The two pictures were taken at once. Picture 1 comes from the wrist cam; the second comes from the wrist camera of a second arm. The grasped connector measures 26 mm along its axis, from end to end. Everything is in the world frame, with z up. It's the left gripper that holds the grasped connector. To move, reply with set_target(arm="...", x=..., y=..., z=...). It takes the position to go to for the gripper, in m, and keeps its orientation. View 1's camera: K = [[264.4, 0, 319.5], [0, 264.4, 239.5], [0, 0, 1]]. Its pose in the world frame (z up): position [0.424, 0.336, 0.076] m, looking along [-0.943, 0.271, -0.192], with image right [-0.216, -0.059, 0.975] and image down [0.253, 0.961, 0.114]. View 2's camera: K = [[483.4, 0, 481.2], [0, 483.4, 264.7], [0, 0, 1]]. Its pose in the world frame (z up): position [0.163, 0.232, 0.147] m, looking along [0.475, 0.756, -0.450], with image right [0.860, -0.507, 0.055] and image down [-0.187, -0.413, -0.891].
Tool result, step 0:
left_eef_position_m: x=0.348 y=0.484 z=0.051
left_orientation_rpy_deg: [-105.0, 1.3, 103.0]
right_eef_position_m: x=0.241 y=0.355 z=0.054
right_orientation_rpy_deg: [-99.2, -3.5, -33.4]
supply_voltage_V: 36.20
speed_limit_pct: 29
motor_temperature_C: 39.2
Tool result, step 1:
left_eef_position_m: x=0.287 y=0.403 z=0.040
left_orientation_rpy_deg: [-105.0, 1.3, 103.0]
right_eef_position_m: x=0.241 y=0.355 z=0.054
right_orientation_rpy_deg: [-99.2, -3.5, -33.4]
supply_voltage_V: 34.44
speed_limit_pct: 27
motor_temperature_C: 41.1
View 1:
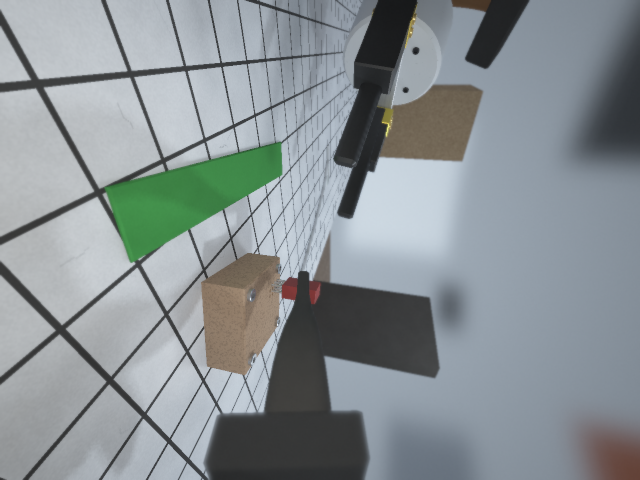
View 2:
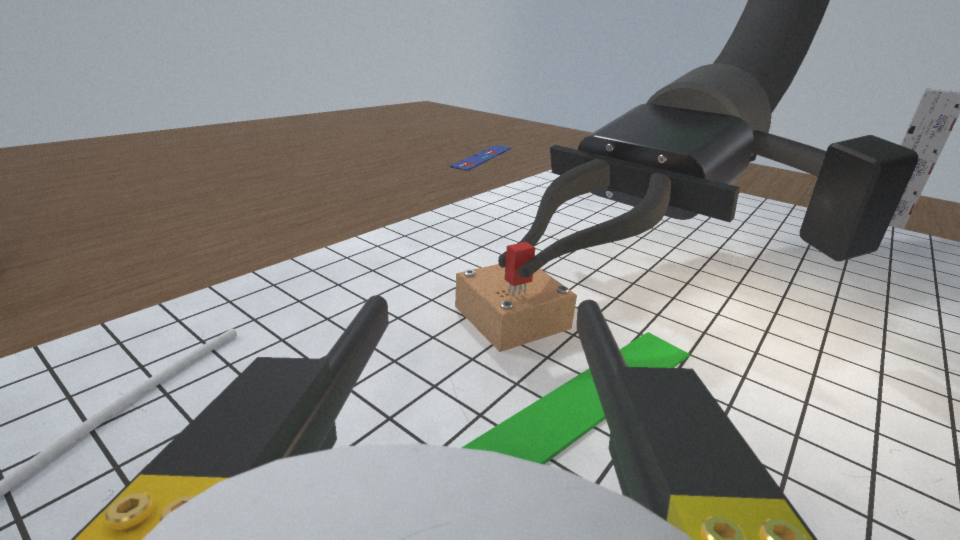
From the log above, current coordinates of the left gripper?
x=0.287 y=0.403 z=0.040

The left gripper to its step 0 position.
set_target(arm="left", x=0.348, y=0.484, z=0.051)

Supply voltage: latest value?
34.44 V
